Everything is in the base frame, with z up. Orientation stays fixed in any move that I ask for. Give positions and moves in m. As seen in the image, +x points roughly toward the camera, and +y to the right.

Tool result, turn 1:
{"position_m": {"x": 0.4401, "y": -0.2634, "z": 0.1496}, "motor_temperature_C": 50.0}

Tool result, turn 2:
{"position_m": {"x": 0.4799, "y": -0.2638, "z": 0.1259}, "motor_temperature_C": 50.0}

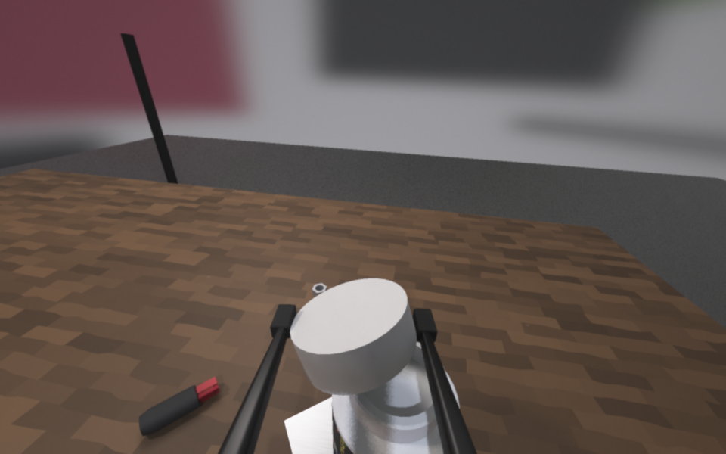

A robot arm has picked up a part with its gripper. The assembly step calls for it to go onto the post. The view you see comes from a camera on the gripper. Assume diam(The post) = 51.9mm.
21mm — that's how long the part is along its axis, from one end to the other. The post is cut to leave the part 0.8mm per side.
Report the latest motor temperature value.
50.0 C
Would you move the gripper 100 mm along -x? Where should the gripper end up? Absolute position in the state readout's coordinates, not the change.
{"x": 0.3799, "y": -0.2638, "z": 0.1259}
